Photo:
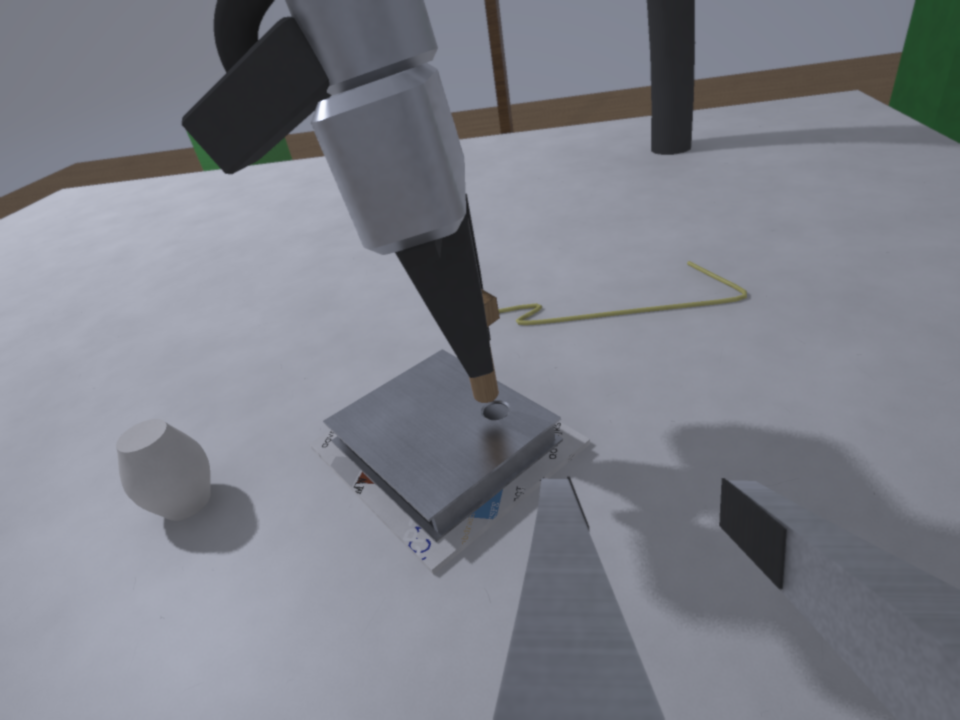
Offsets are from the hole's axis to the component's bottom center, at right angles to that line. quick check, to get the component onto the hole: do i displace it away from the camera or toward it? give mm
away from the camera, 2 mm

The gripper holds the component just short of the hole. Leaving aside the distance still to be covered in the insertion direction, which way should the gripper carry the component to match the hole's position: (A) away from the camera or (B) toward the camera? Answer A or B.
A

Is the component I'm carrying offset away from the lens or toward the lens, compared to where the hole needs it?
It's offset toward the lens.

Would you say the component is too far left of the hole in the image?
Yes

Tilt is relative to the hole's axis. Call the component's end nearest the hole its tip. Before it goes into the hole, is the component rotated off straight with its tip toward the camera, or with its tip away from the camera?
It's rotated with its tip away from the camera.

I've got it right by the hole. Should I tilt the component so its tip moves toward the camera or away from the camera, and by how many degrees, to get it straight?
Tip toward the camera, 9.4°
